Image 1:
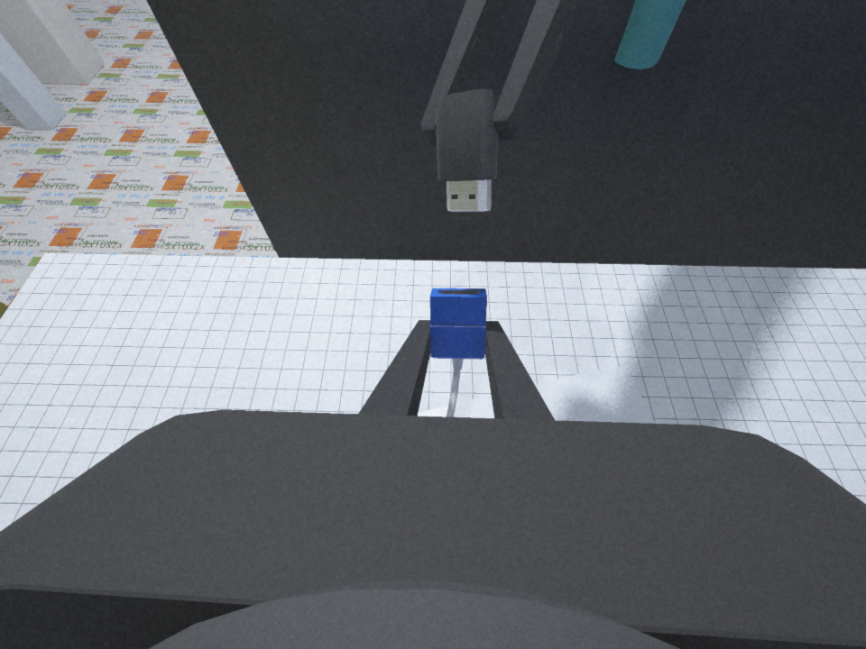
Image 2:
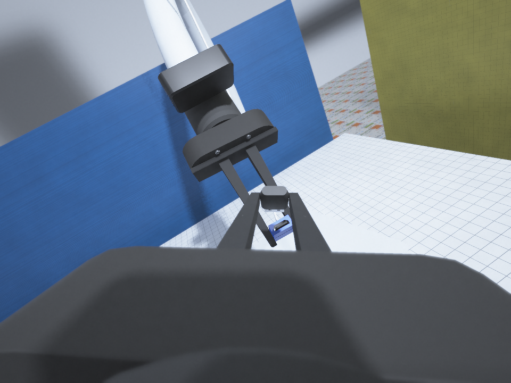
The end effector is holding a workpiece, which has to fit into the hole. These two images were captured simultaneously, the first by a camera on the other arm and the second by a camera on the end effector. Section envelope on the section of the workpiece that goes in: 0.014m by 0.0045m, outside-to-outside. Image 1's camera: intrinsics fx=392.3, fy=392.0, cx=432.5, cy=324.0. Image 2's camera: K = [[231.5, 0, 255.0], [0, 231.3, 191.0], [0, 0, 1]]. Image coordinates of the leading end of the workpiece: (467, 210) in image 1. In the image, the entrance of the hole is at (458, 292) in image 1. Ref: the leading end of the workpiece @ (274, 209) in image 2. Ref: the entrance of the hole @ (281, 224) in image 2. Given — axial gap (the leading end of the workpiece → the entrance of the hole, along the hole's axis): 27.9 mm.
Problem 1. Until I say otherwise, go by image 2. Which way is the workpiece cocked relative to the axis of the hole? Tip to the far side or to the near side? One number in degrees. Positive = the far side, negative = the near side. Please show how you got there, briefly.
If it were straight, the workpiece would be seen about 22° from end-on
It's seen about 21° from end-on
Its rear end leans 22 - 21 = 1° to the near side, so its tip points to the far side
=> 1
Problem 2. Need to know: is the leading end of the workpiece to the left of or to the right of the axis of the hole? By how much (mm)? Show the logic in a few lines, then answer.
Tip at (274, 209), hole at (281, 224)
Gap along the axis ≈ 27.9 mm
Pushed straight in, it lands at (275, 221)
Its miss has a component of 5.0 px left
Scale that way ≈ 1.19 px/mm
Offset = 5.0 / 1.19 = 4.2 mm
=> left, 4.2 mm
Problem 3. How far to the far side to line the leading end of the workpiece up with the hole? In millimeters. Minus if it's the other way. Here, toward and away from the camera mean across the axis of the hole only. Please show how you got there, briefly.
Image 2: tip at (274, 209), hole at (281, 224)
Image 1: tip at (467, 210), hole at (458, 292)
Let g be the gap along the axis, d the offset away from image 2's camera, and s the offset to the right in image 2
s ≈ -4.2 mm
In image 2 it looks 11.5 mm out along the axis: 0.3 g + 0.95 d + 0.03 s = 11.5
In image 1 it looks 25.2 mm out along the axis: 0.95 g - 0.27 d + 0.13 s = 25.2
Solving: g = 28.1 mm, d = 3.4 mm
=> -3.4
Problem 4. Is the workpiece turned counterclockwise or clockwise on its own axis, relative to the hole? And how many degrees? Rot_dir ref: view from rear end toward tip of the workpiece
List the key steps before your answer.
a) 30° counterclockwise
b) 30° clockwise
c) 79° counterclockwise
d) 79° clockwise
Across its tip, its midline runs from (264, 209) to (284, 209)
Matched to the hole, that would run from (266, 213) to (282, 205)
So it's rolled about 30° clockwise
=> b
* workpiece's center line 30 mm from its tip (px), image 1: (465, 100)
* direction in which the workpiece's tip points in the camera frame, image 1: [0.05, 0.93, 0.36]
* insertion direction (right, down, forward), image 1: [0.01, 0.93, 0.38]
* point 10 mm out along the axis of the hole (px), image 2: (280, 221)
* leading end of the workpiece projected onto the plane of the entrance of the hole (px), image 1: (465, 296)
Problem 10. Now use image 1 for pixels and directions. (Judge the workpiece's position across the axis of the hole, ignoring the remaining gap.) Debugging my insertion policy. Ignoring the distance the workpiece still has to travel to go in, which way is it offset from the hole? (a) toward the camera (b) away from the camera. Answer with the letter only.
a
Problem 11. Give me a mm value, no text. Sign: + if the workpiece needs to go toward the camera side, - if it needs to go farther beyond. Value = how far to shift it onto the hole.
-4.8
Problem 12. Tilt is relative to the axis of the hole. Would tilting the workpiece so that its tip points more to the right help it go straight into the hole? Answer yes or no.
no
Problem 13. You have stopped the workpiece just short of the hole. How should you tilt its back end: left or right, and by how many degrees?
Right, 2°
